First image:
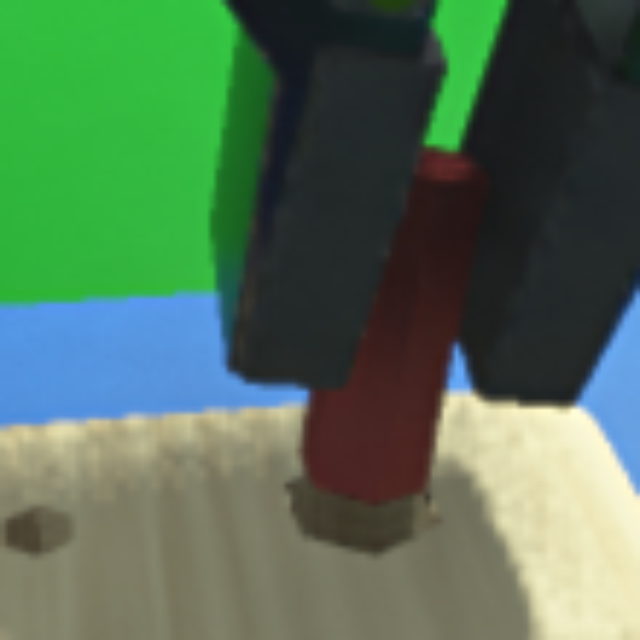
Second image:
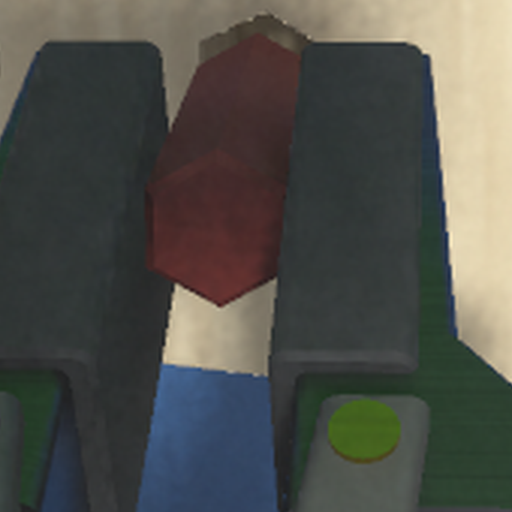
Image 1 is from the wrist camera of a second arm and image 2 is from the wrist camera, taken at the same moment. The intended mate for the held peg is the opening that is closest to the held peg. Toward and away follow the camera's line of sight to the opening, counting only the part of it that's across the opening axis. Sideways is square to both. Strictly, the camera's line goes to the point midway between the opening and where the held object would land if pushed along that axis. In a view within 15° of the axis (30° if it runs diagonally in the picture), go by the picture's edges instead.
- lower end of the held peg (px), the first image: (360, 479)
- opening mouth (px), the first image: (361, 503)
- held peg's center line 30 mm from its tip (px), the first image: (415, 179)
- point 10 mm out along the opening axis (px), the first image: (365, 419)
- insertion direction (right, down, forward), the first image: [-0.02, 0.86, 0.51]
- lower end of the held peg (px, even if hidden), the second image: (259, 96)
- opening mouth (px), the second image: (268, 83)
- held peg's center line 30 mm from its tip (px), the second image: (221, 220)
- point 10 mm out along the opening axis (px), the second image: (240, 138)
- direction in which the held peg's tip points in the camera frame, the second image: [0.02, -0.19, 0.98]
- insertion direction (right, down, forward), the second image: [0.19, -0.39, 0.90]
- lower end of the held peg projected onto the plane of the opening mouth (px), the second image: (267, 81)
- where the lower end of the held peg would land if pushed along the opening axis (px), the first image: (358, 502)
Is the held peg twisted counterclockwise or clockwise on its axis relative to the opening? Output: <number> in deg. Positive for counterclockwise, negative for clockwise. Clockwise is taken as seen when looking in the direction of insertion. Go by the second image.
0
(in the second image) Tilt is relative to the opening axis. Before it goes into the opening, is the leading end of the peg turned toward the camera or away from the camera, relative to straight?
away
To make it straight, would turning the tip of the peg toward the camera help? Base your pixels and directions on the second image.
Yes
